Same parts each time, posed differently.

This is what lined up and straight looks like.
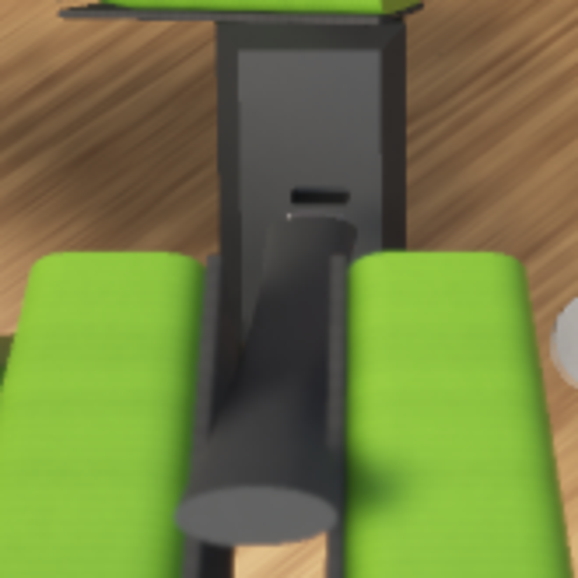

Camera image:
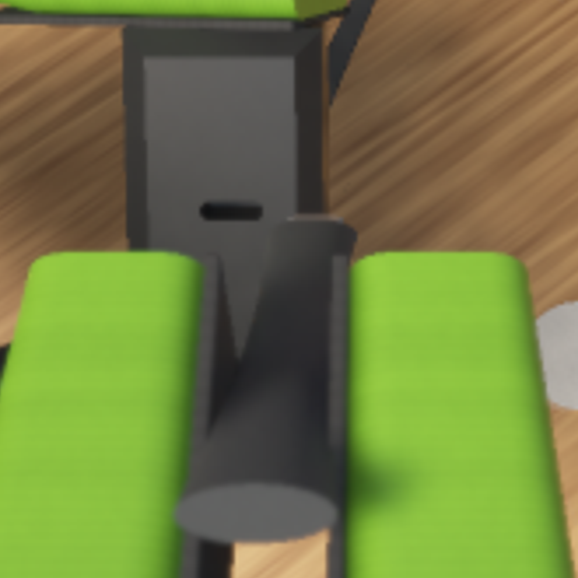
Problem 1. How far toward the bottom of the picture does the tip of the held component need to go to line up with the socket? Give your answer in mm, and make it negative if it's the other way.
-0.5
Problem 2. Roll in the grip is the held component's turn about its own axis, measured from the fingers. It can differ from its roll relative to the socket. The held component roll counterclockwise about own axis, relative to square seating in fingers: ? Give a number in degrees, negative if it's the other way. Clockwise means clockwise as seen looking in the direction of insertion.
0
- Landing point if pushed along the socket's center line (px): (316, 217)
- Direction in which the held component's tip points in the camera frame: [0.01, -0.15, 0.99]

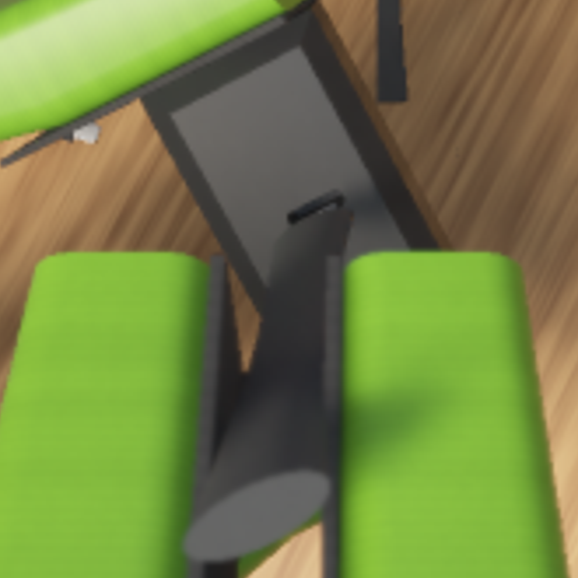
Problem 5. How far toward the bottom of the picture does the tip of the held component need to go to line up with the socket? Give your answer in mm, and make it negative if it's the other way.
0.0
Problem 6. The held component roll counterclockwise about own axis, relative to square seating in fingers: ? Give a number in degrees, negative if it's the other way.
28
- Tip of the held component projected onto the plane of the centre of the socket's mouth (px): (317, 209)
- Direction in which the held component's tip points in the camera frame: [0.01, -0.15, 0.99]

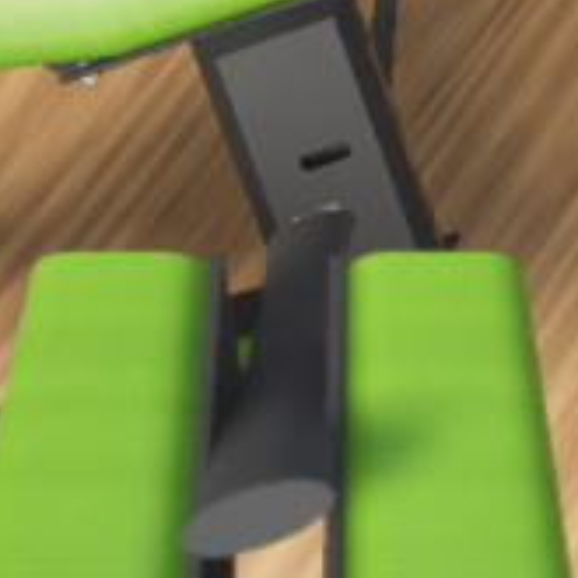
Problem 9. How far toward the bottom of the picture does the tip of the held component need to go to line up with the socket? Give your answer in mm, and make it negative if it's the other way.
0.0
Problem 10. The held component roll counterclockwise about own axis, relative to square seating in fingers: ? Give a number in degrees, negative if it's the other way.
19
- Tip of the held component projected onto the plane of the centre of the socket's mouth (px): (326, 156)
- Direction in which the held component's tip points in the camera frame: [0.01, -0.16, 0.99]

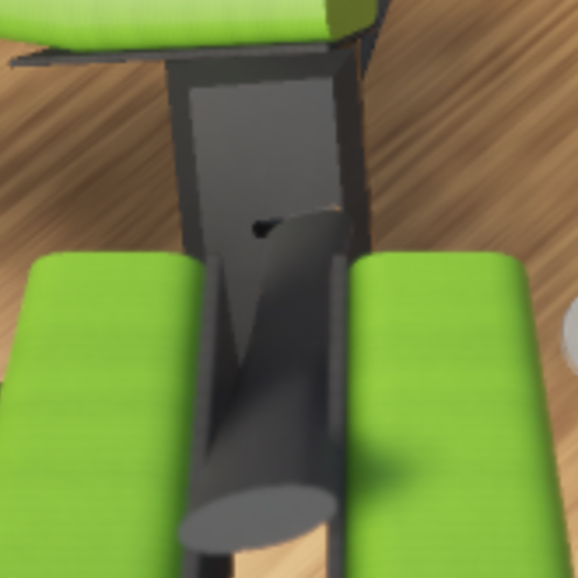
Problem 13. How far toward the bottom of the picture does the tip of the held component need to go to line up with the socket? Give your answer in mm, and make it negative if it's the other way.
2.8
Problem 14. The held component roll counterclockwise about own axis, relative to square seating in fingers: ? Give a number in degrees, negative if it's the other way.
13
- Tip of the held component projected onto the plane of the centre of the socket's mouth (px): (317, 196)
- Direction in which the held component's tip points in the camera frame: [0.01, -0.16, 0.99]

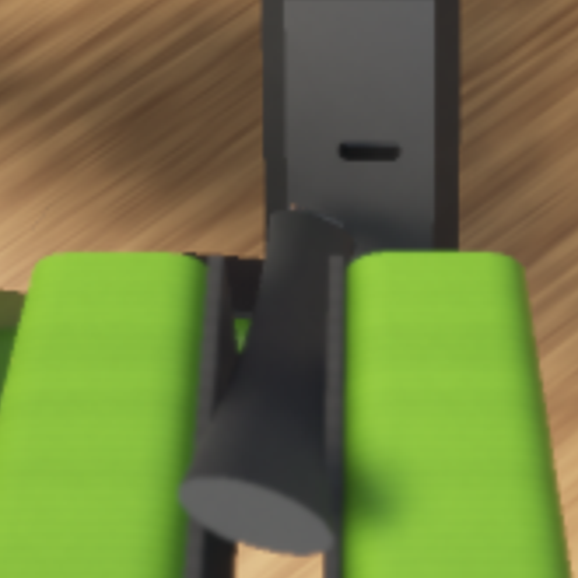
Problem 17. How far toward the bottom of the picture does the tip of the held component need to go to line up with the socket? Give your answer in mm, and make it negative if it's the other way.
-5.1
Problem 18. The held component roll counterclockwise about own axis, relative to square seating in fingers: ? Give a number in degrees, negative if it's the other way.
-21
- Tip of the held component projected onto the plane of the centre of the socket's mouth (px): (318, 209)
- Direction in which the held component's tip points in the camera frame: [0.01, -0.15, 0.99]

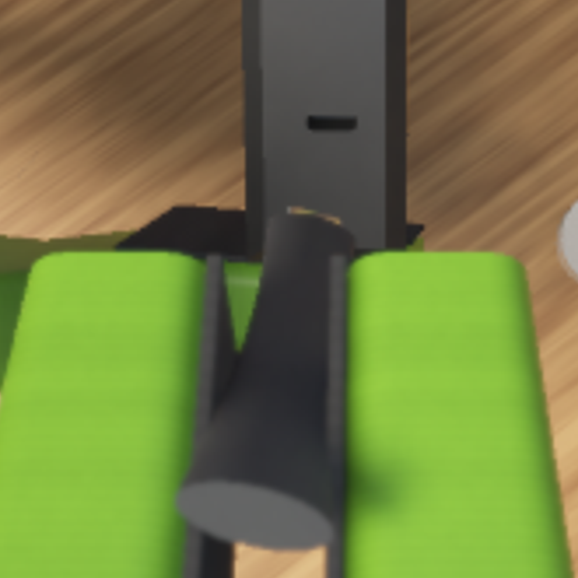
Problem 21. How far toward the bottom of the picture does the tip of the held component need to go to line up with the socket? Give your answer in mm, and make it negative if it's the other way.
-1.1
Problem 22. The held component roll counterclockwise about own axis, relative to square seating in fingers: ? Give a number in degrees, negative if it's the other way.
-15
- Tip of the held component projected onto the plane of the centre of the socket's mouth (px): (332, 133)
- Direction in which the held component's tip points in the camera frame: [0.01, -0.15, 0.99]
